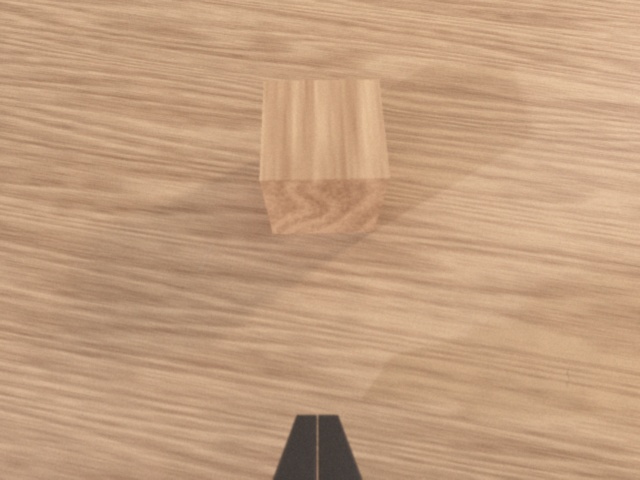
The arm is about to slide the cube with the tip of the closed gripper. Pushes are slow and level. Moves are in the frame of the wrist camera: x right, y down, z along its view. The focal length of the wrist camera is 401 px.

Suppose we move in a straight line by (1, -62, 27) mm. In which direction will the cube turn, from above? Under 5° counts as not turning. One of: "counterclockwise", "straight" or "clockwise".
straight
